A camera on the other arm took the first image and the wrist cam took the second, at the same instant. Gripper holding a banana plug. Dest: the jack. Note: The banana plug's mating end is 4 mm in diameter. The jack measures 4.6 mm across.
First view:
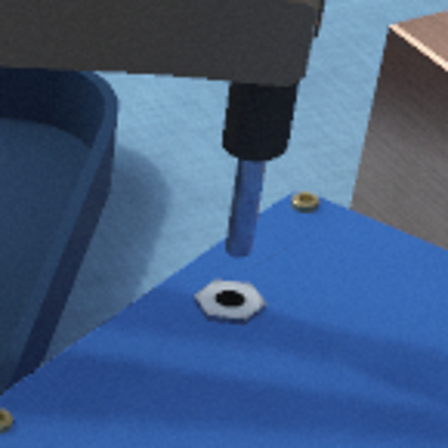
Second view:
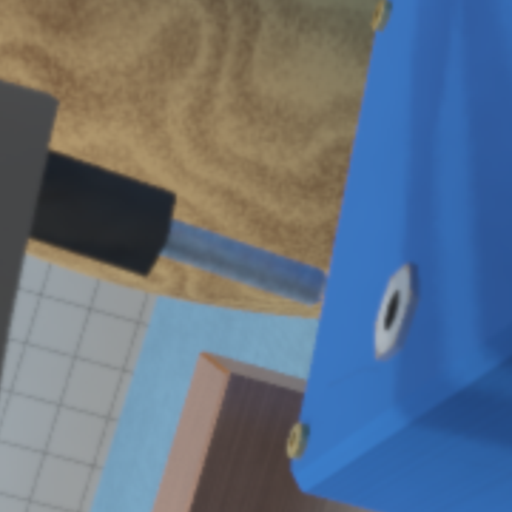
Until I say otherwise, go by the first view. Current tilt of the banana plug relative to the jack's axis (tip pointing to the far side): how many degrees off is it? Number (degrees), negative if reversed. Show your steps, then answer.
If it were straight, the banana plug would be seen about 58° from end-on
It's seen about 55° from end-on
Its tail end leans 58 - 55 = 3° to the near side, so its tip points to the far side
=> 3

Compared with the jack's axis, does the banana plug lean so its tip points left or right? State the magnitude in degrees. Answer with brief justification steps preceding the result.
Tip at (238, 252)
20 mm back along its center line: (257, 129)
If it were straight, that would be at (259, 125)
The difference has a component of 1.4 px left
At about 7.34 px/mm, that's 1.4 / 7.34 = 0.2 mm
Its tail end leans asin(0.2 / 20) = 1° that way, so its tip points right
=> 1° right
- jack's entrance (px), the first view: (230, 299)
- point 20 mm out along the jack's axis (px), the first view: (250, 177)
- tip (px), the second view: (321, 289)
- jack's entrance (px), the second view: (392, 310)
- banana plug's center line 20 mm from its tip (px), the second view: (141, 228)
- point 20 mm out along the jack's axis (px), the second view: (211, 257)
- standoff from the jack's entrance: 7.9 mm
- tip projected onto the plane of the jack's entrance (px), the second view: (392, 310)
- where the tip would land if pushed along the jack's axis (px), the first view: (230, 299)
